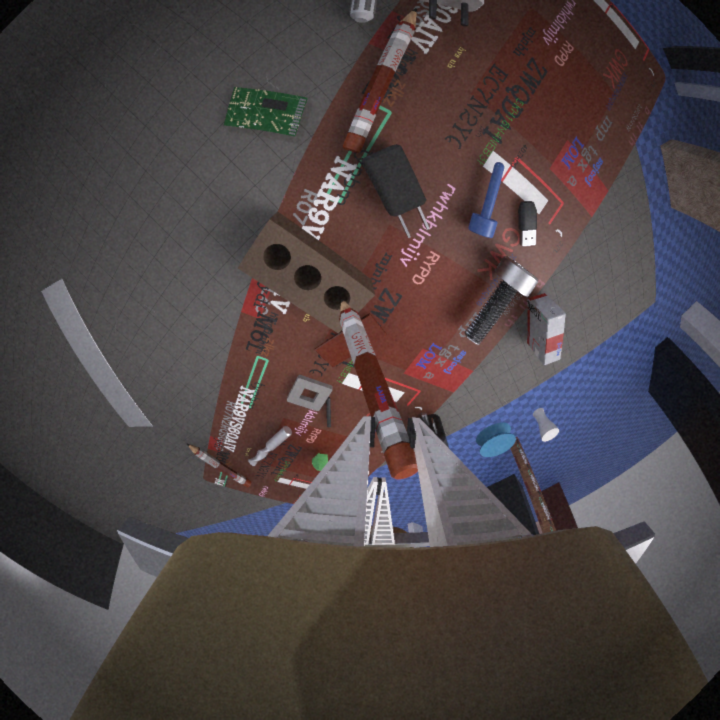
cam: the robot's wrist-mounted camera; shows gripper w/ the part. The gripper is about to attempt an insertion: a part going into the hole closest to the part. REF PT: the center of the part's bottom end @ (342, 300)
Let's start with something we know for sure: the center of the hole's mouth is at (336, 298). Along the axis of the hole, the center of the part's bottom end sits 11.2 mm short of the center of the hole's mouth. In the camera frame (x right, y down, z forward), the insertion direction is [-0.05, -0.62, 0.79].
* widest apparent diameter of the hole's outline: 27 px
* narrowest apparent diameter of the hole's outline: 24 px
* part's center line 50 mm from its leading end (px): (364, 360)
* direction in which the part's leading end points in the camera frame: [-0.24, -0.69, 0.68]
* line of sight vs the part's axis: 36 deg
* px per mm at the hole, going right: 1.6
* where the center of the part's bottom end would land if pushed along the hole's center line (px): (342, 291)
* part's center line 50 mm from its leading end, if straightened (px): (343, 352)
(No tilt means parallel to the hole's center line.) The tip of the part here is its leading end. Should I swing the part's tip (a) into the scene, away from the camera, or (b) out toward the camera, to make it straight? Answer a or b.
a
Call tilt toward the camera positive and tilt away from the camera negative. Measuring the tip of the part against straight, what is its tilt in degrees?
+7°
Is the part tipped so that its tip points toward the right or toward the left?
Its tip points toward the left.
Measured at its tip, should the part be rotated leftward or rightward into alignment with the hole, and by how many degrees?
Rightward, 12°
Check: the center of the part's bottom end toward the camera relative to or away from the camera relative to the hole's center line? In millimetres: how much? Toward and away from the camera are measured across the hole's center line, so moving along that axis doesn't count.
toward, 4.4 mm
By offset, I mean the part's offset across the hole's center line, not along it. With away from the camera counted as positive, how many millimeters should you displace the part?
4.4 mm
